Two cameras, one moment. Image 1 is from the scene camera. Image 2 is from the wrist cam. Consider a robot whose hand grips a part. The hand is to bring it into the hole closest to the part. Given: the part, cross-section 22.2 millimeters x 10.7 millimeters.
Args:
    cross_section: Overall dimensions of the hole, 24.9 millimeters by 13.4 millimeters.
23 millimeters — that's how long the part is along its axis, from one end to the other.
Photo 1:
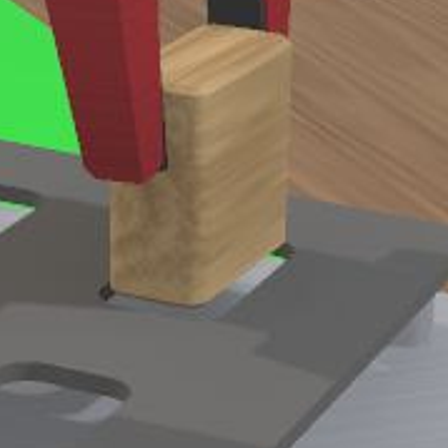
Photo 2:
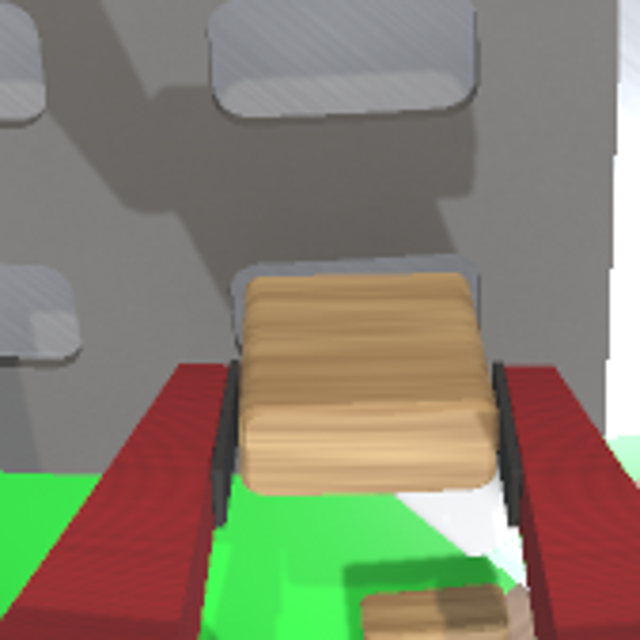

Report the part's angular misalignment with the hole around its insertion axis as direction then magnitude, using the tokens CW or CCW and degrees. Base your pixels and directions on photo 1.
CW 2
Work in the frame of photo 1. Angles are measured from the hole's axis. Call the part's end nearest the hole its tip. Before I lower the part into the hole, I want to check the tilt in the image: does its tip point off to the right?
Yes
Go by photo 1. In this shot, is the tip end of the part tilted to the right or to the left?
It's tilted to the right.
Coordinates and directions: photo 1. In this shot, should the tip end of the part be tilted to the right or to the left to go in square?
It should be tilted to the left.
